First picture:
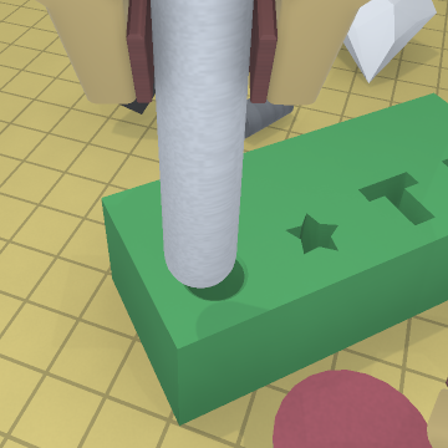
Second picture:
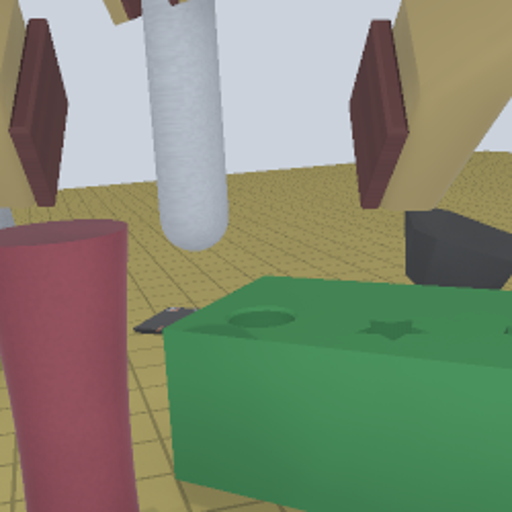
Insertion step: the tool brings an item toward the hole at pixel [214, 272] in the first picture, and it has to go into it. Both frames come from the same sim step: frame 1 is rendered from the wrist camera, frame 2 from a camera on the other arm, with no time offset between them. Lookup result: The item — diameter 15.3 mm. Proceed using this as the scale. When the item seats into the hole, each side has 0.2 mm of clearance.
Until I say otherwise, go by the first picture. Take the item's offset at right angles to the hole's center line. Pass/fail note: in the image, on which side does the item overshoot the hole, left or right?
Left
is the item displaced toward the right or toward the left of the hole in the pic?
toward the left
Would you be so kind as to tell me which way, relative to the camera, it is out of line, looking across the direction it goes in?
Toward the camera
